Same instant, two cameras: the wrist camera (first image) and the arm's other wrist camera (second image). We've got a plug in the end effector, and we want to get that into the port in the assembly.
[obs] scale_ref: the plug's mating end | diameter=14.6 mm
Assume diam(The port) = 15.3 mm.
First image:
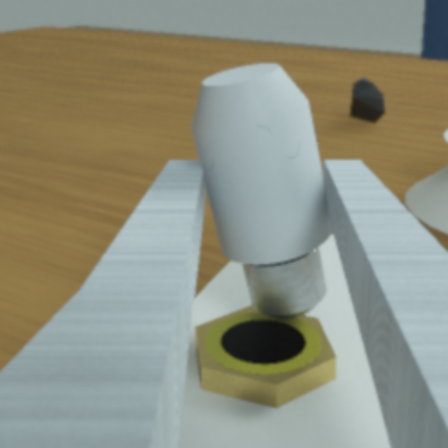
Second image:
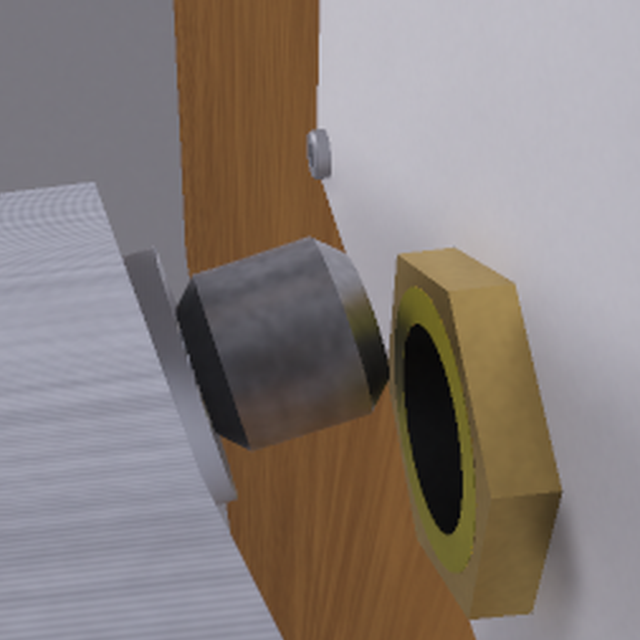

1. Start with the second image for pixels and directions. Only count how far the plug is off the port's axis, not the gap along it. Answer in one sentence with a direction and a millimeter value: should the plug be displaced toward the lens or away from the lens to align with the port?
It should be displaced 5.8 mm toward the lens.
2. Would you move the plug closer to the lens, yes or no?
Yes
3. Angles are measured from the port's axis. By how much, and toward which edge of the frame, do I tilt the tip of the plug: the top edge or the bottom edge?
11° toward the bottom edge
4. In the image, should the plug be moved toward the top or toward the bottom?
Bottom
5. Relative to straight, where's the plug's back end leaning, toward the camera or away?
It's leaning away from the camera.
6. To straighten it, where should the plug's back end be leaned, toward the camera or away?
It should be leaned toward the camera.
